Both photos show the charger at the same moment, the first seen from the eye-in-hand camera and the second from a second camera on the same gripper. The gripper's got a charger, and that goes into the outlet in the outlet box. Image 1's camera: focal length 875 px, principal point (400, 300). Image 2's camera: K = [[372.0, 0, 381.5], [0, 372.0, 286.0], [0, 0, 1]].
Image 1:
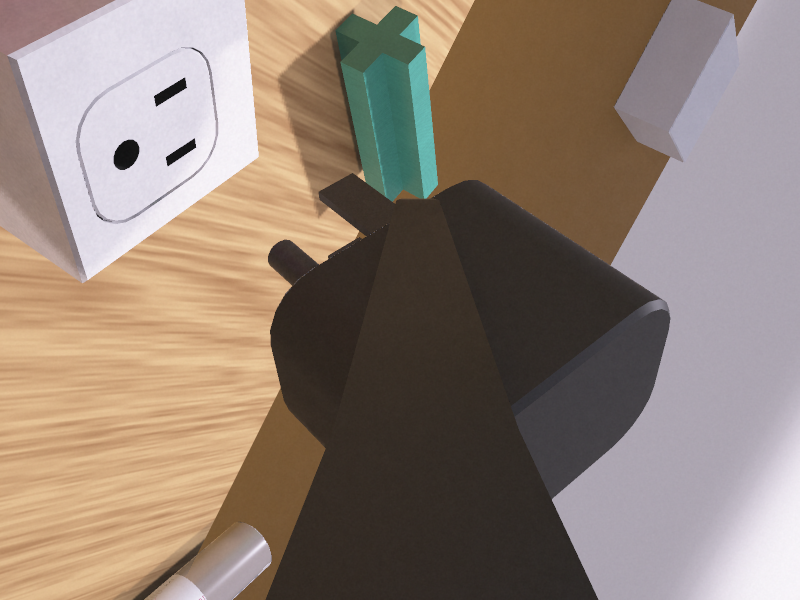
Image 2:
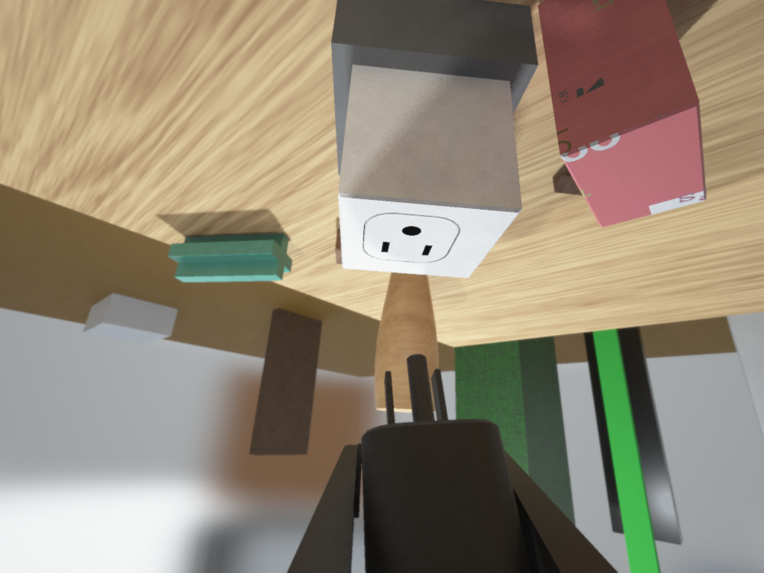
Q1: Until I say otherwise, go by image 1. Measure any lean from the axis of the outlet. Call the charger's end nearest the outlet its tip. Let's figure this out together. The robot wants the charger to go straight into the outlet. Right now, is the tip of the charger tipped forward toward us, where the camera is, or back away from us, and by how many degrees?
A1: Back away from us, 12 degrees.

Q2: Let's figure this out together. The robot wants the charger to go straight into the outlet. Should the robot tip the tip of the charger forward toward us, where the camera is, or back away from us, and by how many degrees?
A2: Forward toward us, 12 degrees.

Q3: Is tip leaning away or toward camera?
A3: away

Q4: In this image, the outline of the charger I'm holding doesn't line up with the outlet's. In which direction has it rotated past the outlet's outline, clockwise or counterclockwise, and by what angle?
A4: Counterclockwise, 2°.

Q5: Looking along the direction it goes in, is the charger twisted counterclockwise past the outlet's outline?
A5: Yes.

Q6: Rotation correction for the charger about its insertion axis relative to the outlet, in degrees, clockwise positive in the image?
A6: +2

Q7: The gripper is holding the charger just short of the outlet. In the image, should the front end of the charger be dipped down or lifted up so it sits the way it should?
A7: down

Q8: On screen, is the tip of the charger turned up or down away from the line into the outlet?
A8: up

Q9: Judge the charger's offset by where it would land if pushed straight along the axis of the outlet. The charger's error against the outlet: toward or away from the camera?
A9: Toward

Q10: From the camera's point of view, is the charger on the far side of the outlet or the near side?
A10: The near side
